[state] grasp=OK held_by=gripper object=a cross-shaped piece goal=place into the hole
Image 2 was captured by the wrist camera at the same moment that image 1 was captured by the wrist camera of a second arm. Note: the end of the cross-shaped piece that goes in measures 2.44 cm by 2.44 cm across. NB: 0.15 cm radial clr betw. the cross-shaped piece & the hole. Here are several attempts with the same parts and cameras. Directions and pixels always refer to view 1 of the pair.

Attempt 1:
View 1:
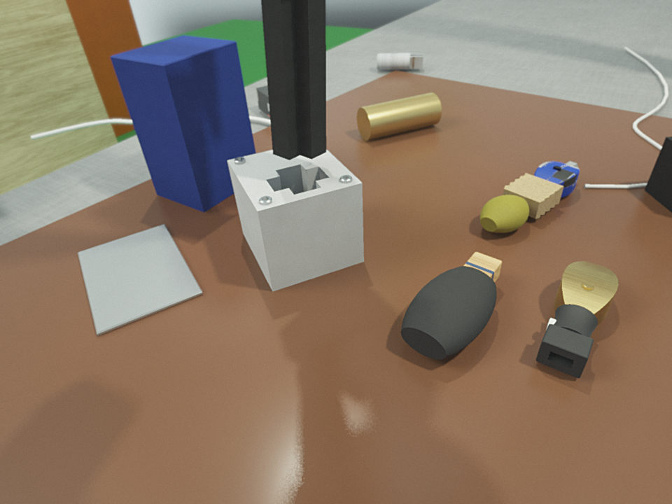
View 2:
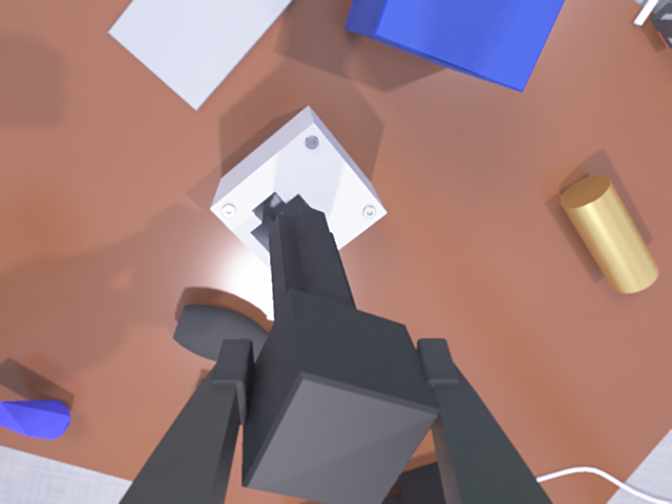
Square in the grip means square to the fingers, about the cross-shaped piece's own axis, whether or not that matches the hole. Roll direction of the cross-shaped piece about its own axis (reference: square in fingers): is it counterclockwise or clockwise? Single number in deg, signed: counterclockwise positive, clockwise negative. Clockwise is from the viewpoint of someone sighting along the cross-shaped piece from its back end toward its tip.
-25

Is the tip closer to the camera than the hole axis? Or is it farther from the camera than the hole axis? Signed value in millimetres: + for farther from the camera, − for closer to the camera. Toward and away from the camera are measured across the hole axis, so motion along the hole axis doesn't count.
6

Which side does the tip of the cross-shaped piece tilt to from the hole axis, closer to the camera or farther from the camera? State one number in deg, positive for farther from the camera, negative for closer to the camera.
-1
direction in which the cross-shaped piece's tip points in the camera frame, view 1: [-0.01, 0.81, 0.58]

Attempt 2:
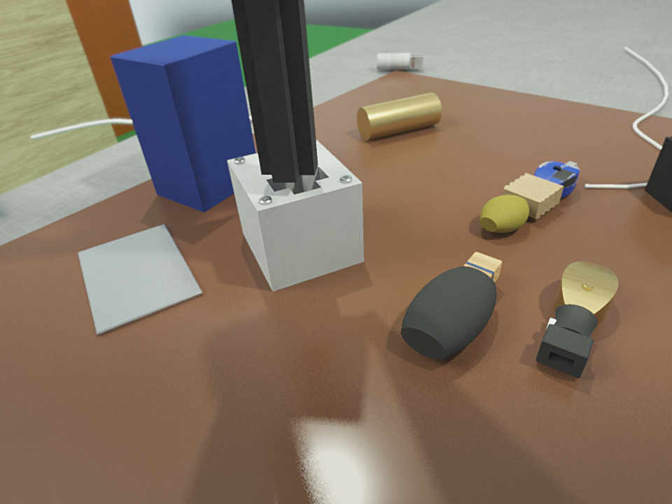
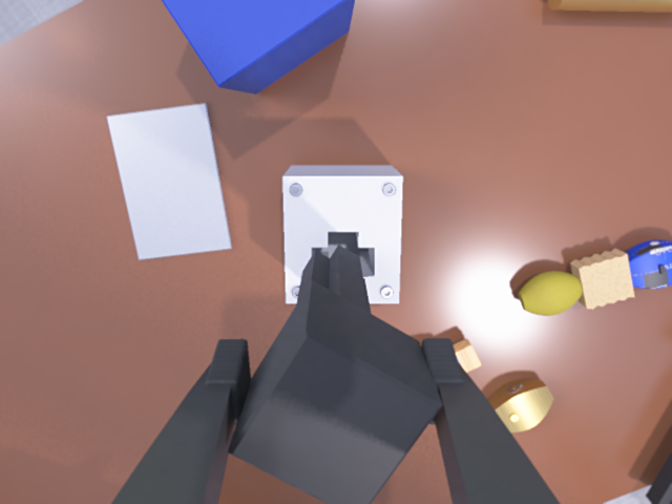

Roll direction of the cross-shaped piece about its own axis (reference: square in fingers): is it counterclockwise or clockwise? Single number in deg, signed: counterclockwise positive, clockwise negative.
-31

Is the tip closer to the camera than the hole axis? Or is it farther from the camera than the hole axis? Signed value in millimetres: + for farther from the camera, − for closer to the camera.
-4

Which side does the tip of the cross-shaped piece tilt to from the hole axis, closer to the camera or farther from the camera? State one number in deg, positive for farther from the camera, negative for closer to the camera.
0
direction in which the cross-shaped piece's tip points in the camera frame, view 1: [0.06, 0.79, 0.60]

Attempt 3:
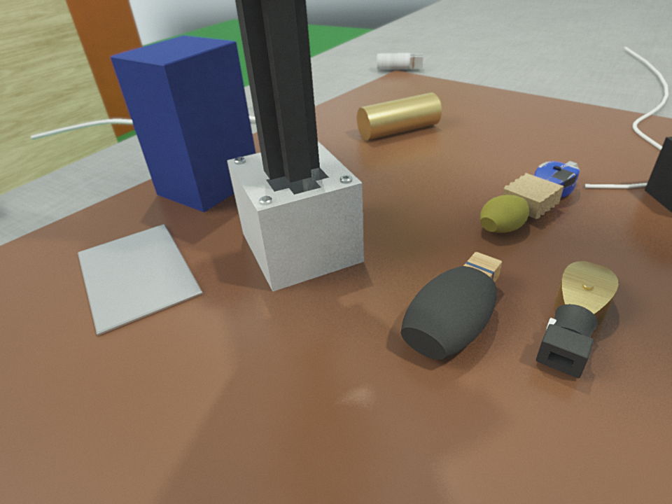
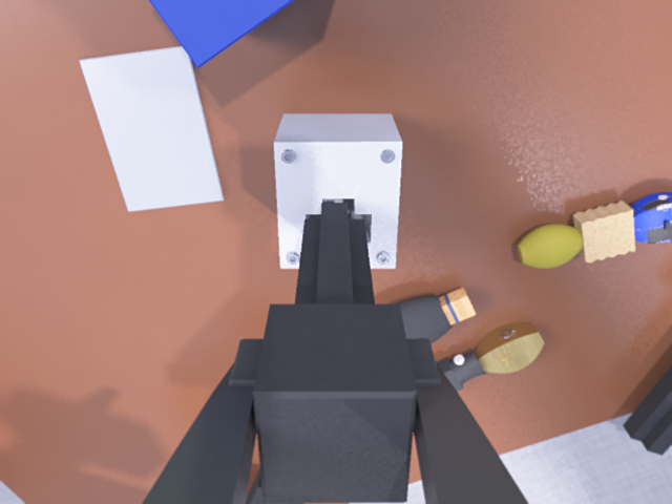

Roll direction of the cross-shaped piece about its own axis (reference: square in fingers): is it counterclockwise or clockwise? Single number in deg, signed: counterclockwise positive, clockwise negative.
0

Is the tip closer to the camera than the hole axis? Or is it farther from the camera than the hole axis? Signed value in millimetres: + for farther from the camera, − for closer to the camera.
1

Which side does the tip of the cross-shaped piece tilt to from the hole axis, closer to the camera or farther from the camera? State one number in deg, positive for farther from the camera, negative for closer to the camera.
0
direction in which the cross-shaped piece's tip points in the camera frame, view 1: [0.06, 0.79, 0.60]
